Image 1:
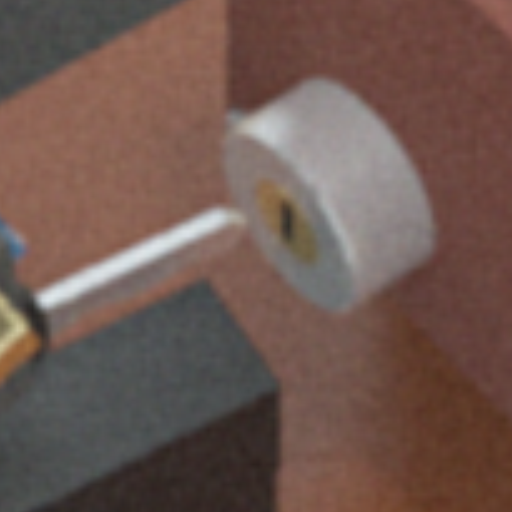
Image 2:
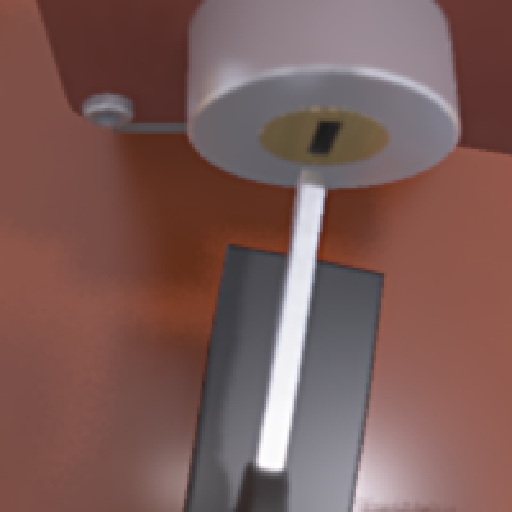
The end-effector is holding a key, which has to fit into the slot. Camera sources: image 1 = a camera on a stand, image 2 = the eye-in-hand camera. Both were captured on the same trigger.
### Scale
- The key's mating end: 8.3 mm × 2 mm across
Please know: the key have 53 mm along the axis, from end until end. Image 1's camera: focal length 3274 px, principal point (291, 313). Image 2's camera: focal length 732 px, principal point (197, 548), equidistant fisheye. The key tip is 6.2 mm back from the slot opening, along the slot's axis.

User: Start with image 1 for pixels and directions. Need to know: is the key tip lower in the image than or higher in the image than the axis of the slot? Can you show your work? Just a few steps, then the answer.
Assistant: Tip at (242, 223), slot at (287, 222)
Gap along the axis ≈ 6.2 mm
Pushed straight in, it lands at (278, 200)
Its miss has a component of 23.4 px toward the top of the picture
Scale that way ≈ 7.26 px/mm
Offset = 23.4 / 7.26 = 3.2 mm
So: higher

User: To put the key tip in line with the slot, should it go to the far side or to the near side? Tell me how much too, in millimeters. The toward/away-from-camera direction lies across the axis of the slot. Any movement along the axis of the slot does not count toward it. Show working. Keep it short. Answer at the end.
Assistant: Image 1: tip at (242, 223), slot at (287, 222)
Image 2: tip at (311, 176), slot at (324, 138)
Let g be the gap along the axis, d the offset away from image 1's camera, and s the offset downward in image 1
s ≈ -3.2 mm
In image 1 it looks 5.2 mm out along the axis: 0.93 g + 0.36 d = 5.2
In image 2 it looks -1.5 mm across the axis (right is positive): -0.63 d + 0.78 s = -1.5
Solving: g = 6.2 mm, d = -1.6 mm
So: far side, 1.6 mm

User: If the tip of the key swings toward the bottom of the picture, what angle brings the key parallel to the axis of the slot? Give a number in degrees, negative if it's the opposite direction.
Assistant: -7

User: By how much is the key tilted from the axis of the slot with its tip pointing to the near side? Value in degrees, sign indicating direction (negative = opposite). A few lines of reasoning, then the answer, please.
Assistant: If it were straight, the key would be seen about 70° from end-on
It's seen about 75° from end-on
Its tail end leans 75 - 70 = 5° to the far side, so its tip points to the near side
So: 5

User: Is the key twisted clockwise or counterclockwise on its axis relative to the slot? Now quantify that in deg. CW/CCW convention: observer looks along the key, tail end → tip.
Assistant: 0 degrees

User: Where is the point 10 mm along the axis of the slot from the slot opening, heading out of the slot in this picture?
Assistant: (229, 259)

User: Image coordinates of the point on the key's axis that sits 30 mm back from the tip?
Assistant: (47, 316)

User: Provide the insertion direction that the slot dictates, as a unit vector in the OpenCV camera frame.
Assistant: [0.78, -0.52, 0.35]

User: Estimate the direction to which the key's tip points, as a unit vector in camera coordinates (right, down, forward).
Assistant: [0.86, -0.43, 0.27]

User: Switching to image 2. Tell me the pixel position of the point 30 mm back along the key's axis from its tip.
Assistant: (266, 459)

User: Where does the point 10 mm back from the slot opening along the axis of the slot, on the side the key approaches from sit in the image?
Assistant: (326, 220)

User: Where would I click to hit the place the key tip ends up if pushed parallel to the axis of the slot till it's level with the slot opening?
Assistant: (309, 125)

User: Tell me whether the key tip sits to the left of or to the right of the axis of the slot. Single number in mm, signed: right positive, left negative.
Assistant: -1.5
